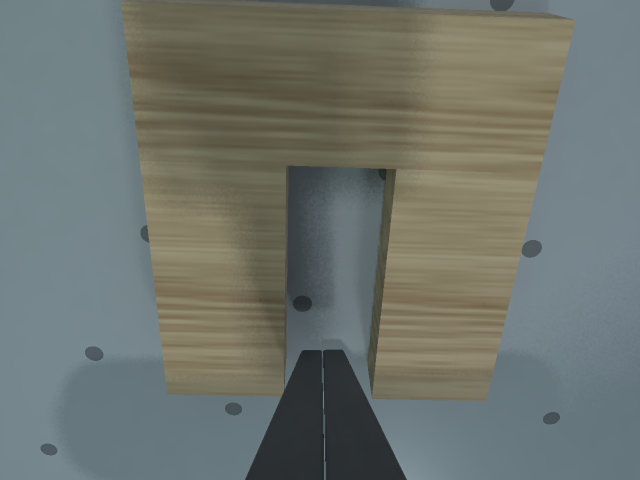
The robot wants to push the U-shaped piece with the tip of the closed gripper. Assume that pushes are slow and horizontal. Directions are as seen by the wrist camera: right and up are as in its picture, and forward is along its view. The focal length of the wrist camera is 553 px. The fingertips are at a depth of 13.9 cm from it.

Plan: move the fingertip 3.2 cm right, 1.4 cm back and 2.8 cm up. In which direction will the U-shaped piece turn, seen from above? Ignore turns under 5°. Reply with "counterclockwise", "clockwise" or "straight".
counterclockwise
